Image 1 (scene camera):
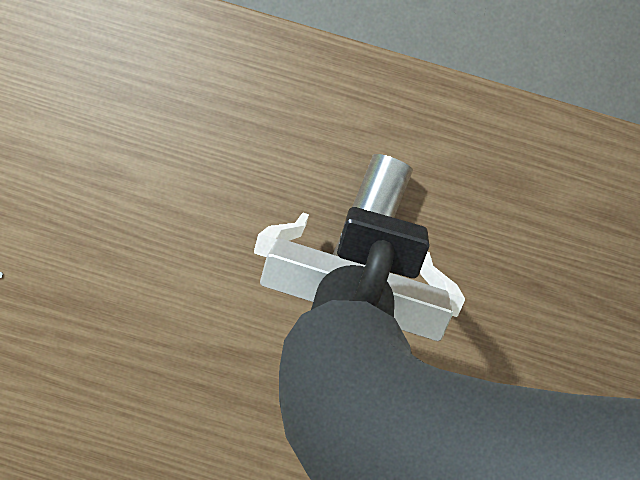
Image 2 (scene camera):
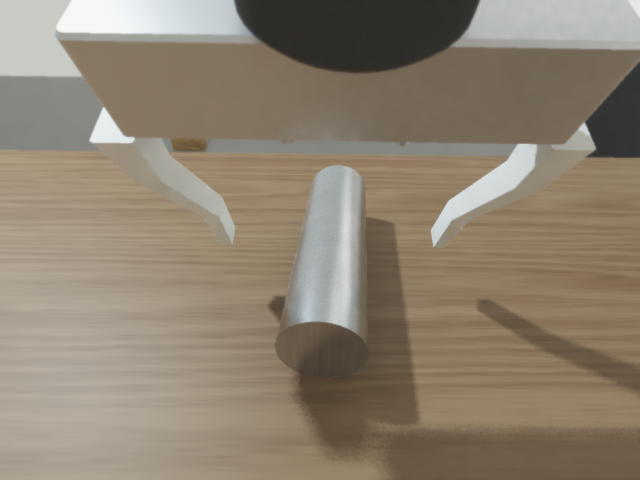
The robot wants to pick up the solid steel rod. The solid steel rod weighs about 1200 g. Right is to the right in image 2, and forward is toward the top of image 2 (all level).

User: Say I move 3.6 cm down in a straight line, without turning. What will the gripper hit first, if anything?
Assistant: The table
